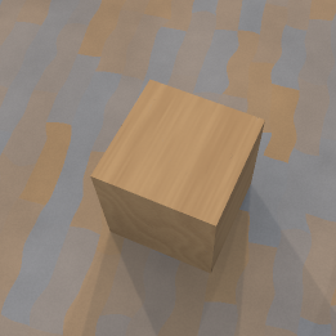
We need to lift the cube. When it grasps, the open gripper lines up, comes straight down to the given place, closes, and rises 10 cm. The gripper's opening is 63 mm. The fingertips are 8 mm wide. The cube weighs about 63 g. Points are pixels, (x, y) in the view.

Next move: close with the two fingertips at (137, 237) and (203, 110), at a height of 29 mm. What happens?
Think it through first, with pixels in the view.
Way in: clear.
The fingers overlap it by 18 mm from their tips.
Width at the pads: 47 mm
Once gripped, the pads press on it head-on.
Weight: about 63 g
Center of mass: (181, 180), 4 mm horizontally from the middle of where it's gripped
The pads can hold that.
Answer: It's held firmly, and lifts cleanly.
